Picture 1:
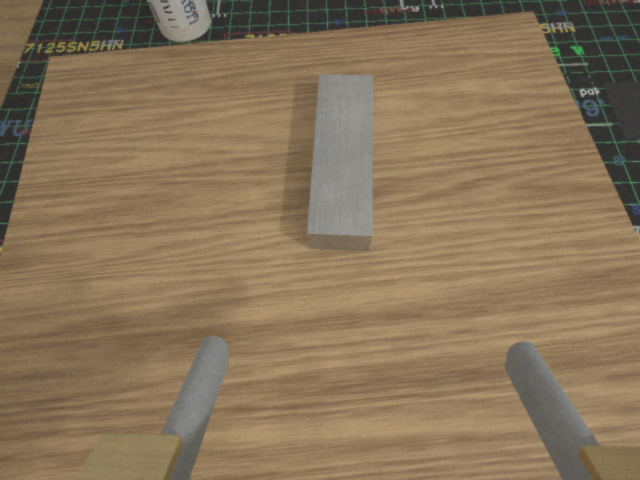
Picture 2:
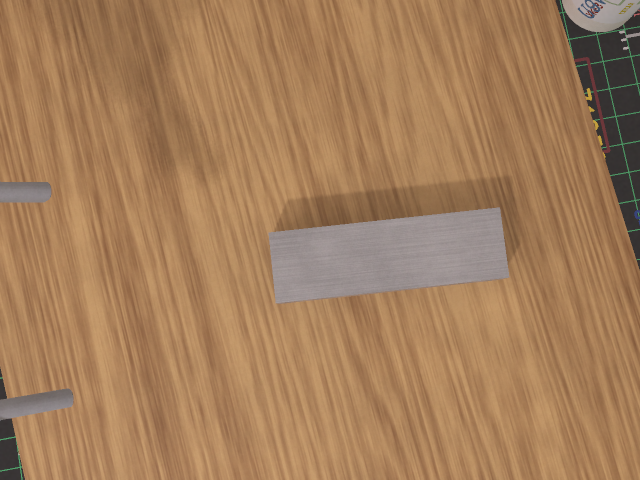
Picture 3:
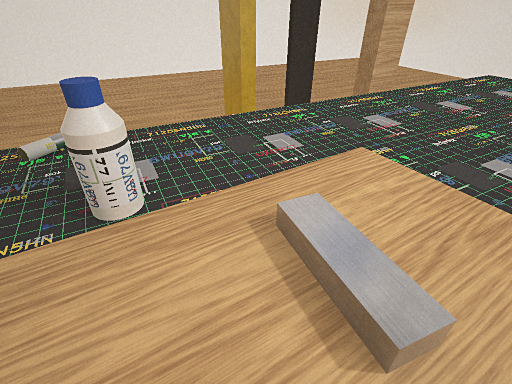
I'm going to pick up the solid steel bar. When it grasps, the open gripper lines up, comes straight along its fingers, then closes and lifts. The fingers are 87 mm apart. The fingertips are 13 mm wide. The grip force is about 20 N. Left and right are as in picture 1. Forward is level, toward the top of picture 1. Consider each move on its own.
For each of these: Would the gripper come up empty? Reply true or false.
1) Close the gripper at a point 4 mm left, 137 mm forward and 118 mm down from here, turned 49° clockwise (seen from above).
true
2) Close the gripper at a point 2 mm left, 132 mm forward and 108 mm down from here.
true
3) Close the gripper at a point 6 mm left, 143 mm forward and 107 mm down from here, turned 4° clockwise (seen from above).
true
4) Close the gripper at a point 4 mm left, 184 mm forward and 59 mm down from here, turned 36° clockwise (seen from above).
true
